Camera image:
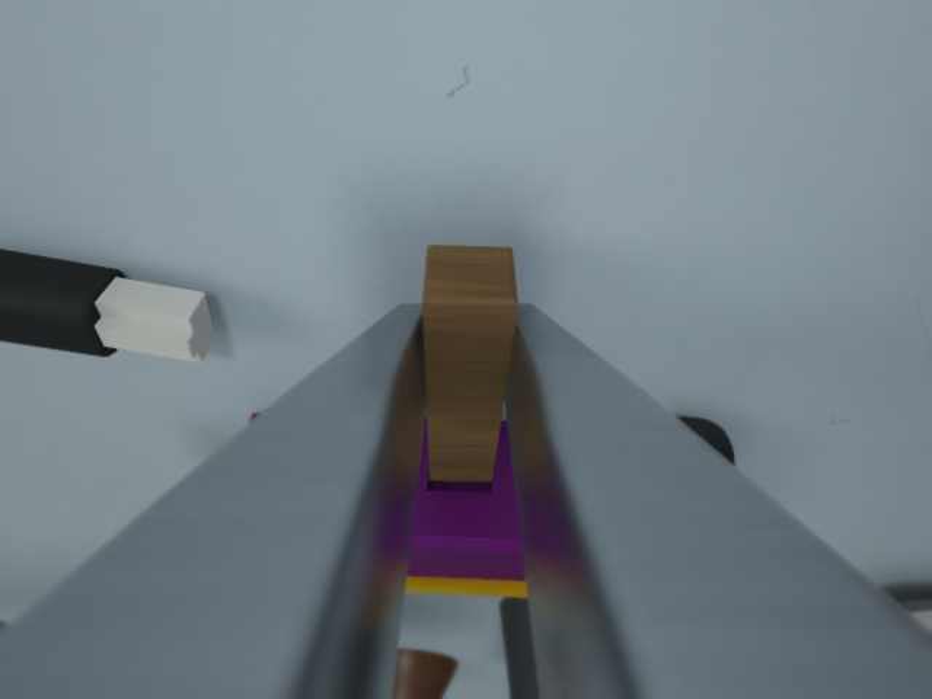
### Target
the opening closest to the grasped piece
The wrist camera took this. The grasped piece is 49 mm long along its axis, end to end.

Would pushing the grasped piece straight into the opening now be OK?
Not yet. Turn the grasped piece 2° clockwise, as seen from its rear end. Then slide it straight in.
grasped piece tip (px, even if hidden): (460, 455)
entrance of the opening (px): (460, 462)
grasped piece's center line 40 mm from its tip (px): (467, 317)
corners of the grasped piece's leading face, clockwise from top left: (435, 432), (486, 433), (487, 480), (433, 479)
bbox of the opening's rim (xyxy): [426, 435, 492, 492]
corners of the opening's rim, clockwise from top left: (432, 435), (492, 437), (491, 492), (426, 490)
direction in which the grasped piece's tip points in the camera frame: [-0.03, 0.68, 0.73]
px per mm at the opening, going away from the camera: 4.2
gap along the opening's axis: 2 mm
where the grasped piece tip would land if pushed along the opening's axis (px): (461, 461)
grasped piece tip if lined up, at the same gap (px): (460, 457)
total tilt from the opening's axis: 2°
